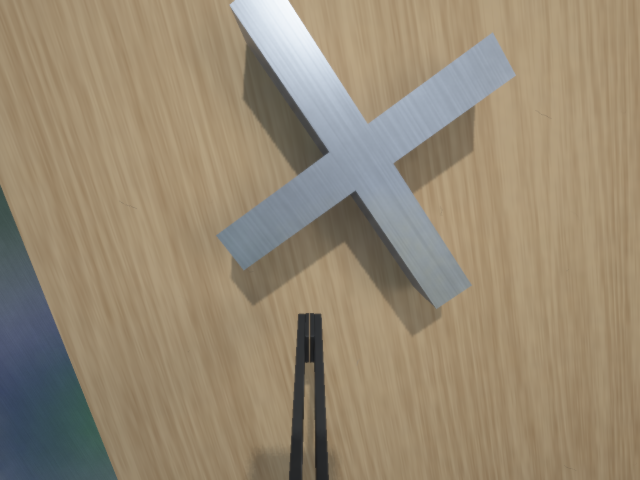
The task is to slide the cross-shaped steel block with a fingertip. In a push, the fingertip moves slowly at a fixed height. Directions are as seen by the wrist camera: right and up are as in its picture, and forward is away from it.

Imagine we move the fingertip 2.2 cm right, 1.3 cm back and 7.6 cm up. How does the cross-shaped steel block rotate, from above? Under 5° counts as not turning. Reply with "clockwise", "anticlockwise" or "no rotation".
no rotation

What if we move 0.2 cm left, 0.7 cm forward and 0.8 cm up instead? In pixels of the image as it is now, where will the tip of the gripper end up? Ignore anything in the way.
(305, 305)

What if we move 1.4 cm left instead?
(277, 325)

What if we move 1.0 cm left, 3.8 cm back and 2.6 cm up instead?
(276, 278)

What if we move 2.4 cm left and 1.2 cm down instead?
(256, 352)
